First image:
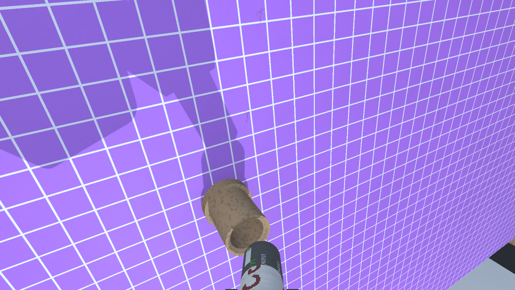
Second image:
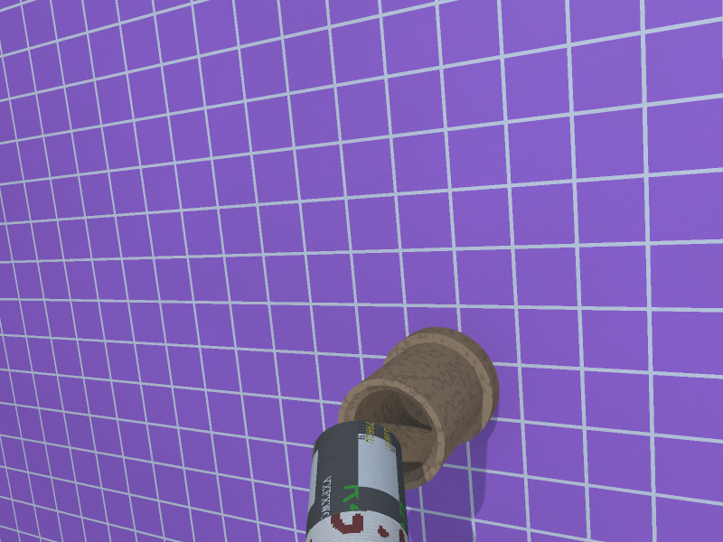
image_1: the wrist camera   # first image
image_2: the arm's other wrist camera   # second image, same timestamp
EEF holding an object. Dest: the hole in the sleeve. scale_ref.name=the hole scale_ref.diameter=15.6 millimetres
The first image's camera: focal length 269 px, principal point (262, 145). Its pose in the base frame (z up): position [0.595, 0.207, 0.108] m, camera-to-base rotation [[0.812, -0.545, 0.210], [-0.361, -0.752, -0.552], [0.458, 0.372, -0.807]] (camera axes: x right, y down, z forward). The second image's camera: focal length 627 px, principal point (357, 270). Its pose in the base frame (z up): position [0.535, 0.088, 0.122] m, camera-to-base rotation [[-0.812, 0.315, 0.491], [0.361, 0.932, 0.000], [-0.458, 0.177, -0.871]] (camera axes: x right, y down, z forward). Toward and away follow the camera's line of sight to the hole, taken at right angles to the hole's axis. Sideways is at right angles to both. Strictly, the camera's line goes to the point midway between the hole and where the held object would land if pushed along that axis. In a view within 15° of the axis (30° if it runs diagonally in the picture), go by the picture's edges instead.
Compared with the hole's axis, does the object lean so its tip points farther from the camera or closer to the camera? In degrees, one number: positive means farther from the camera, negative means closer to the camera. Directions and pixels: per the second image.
3

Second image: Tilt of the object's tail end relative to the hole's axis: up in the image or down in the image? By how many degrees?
Down, 32°

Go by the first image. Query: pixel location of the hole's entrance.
(248, 235)

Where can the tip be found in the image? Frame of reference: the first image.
(262, 257)

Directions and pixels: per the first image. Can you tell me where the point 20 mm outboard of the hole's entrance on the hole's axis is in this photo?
(271, 271)

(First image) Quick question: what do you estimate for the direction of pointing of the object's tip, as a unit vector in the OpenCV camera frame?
[0.00, -0.11, 0.99]

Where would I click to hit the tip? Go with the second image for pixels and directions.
(357, 452)

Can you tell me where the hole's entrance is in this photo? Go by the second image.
(388, 434)

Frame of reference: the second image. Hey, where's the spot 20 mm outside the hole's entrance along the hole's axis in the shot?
(333, 489)

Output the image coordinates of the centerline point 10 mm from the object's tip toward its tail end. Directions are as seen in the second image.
(357, 502)

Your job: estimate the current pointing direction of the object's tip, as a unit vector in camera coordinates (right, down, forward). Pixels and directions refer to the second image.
[0.00, -0.50, 0.87]

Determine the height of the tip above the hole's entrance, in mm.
11.4 mm

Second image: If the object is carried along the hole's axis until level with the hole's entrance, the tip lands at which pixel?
(386, 424)

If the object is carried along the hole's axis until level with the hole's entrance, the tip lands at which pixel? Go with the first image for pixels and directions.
(249, 238)
